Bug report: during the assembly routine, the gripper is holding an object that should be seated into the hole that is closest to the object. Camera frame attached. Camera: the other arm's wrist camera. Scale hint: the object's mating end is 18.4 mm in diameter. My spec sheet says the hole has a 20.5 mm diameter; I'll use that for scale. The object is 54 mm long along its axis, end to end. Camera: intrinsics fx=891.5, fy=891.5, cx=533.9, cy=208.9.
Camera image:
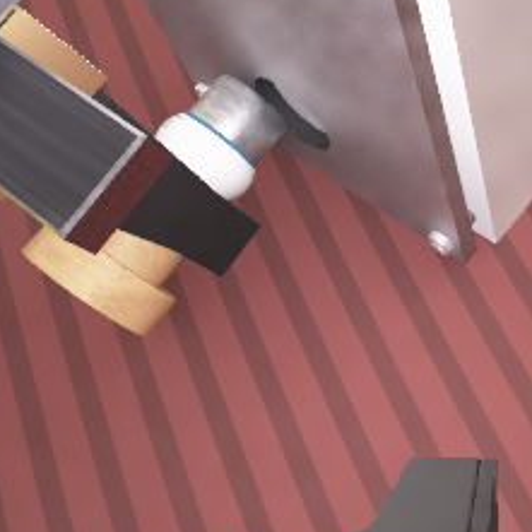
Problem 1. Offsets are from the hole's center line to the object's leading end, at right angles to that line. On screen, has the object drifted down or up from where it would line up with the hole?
Up
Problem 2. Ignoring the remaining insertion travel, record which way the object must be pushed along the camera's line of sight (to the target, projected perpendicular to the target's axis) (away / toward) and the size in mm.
Toward, 7.8 mm
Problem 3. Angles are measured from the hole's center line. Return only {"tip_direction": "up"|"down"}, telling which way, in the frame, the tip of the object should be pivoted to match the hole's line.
{"tip_direction": "down"}
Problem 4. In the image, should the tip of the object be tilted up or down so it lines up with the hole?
down
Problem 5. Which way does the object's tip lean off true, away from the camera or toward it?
Toward
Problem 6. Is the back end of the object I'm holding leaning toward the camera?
No.
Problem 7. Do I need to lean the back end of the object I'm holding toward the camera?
Yes.
